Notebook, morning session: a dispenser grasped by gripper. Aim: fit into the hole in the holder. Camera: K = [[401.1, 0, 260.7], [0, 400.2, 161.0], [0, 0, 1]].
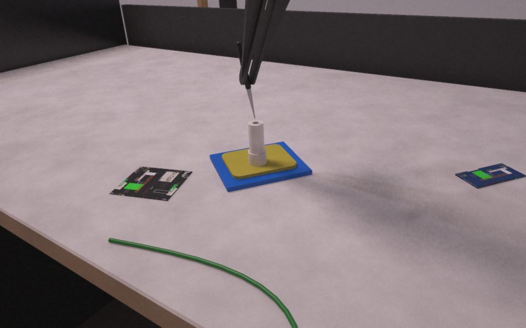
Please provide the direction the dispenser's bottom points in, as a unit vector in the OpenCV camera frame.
[0.19, 0.91, 0.37]
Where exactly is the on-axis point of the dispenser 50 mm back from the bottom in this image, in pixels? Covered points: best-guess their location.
(245, 75)
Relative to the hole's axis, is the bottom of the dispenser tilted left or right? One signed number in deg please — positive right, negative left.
9
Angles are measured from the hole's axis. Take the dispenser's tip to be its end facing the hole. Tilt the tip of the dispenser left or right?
Left
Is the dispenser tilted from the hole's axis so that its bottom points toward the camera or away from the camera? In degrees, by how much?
toward, 5°
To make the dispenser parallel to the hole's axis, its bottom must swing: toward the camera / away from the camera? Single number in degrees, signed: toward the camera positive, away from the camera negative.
-5
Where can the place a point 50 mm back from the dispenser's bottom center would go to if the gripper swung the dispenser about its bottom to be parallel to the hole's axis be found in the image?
(252, 75)
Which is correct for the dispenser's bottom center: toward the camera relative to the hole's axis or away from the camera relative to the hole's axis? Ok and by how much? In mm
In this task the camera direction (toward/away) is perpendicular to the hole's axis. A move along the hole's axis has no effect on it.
Can't tell exactly from this view: probably between 6 mm toward and 8 mm away. I'd look again from closer, or from another side.
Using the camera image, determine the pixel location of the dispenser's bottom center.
(254, 118)
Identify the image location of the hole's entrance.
(255, 122)
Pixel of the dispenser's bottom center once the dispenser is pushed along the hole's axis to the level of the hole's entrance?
(255, 123)
